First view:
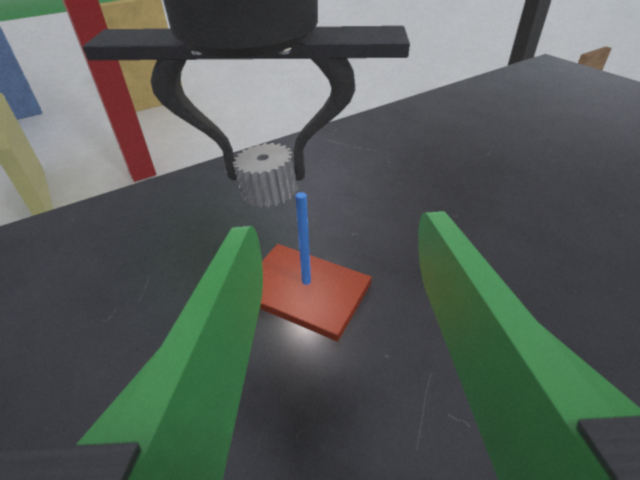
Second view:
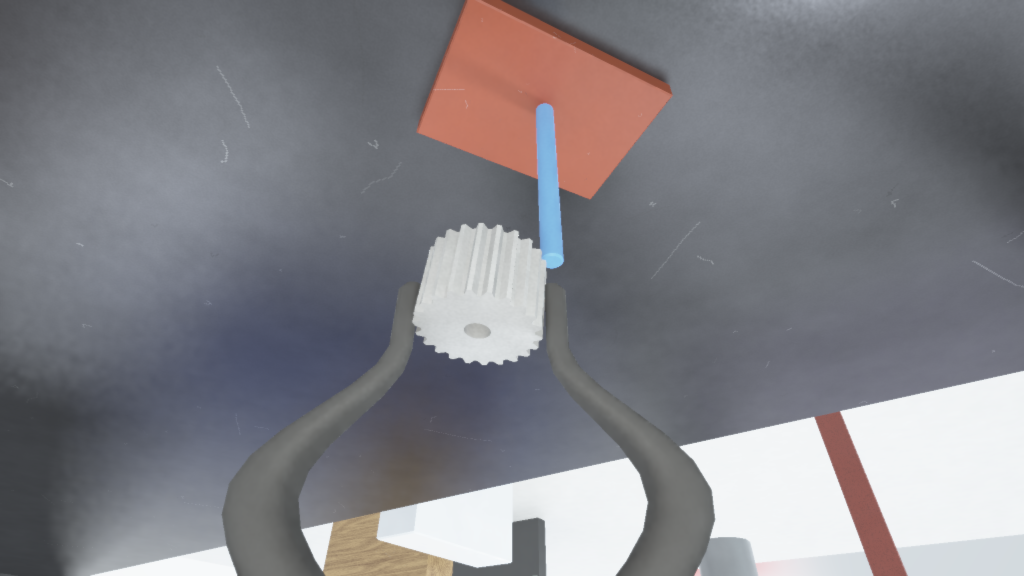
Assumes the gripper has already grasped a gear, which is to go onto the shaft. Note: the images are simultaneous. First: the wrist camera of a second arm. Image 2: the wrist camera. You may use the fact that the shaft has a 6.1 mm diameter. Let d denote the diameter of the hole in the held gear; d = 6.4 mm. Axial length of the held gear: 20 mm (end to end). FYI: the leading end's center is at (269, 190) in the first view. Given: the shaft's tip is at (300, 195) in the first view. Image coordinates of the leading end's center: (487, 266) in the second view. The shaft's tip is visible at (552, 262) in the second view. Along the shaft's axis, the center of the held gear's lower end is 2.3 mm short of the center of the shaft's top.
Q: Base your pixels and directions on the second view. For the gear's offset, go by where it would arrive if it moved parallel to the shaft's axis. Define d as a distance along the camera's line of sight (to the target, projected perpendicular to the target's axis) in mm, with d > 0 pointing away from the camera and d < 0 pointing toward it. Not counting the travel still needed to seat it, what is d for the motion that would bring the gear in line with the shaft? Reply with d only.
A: 1.1
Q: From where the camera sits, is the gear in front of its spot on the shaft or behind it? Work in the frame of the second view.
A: in front
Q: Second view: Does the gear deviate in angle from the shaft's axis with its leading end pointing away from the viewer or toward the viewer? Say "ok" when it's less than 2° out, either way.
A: ok
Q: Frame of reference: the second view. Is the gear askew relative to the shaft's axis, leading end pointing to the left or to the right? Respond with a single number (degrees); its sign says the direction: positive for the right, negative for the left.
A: 5
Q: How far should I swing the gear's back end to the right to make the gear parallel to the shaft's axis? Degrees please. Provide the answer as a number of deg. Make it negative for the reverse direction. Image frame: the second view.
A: 5
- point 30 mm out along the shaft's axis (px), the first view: (297, 145)
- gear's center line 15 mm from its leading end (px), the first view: (264, 166)
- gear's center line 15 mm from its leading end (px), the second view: (480, 312)
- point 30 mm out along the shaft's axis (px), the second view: (557, 361)
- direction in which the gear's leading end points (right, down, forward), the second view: [0.09, -0.77, 0.63]
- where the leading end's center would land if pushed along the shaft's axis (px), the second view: (487, 259)
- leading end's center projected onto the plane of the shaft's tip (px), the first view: (270, 193)
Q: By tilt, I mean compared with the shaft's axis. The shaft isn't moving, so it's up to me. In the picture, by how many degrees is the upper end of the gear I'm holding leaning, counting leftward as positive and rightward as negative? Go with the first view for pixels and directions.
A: 4°
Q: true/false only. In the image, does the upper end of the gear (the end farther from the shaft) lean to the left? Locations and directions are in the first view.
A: true
